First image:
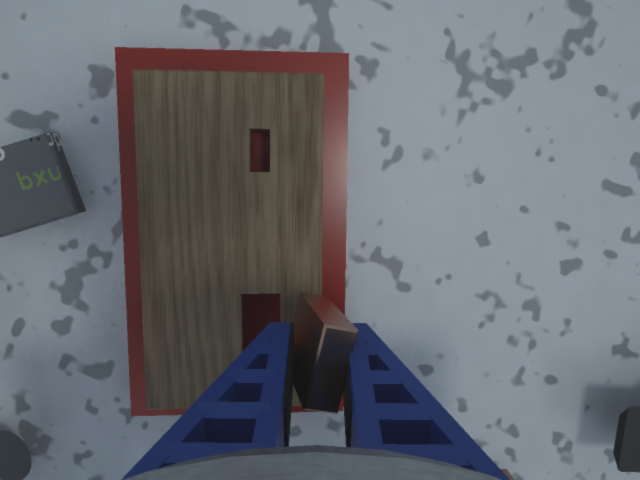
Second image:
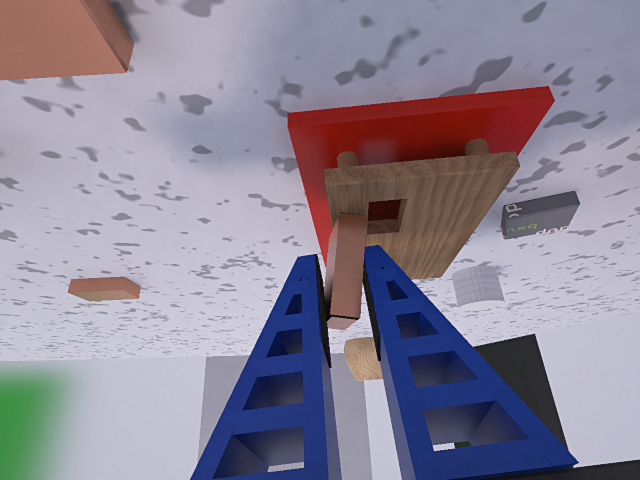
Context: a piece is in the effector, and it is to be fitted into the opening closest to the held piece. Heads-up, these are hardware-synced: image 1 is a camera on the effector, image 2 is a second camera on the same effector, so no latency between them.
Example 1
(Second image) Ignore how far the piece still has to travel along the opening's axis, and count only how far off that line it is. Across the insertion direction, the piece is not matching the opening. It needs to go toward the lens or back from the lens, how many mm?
Toward the lens, 0.8 mm.
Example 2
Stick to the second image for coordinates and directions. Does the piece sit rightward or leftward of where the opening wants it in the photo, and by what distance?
Leftward, 10.5 mm
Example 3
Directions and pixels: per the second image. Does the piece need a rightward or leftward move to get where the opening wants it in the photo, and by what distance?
Rightward, 10.5 mm
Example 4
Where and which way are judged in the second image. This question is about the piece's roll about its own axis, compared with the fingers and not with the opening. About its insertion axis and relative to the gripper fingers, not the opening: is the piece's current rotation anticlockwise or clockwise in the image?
clockwise
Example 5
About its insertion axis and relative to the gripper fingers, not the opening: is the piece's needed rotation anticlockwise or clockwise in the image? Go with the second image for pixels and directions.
anticlockwise
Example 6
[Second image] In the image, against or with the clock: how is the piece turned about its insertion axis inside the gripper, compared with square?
with the clock
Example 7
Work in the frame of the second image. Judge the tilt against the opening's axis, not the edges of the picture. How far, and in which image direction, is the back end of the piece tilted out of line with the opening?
8° to the left
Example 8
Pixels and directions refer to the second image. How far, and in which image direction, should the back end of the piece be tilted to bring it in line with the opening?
8° to the right
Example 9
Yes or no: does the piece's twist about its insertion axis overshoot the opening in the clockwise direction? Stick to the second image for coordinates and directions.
Yes
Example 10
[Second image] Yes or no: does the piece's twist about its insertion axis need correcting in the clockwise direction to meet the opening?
No
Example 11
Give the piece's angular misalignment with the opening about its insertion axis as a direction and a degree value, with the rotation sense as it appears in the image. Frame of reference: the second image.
clockwise 13 deg
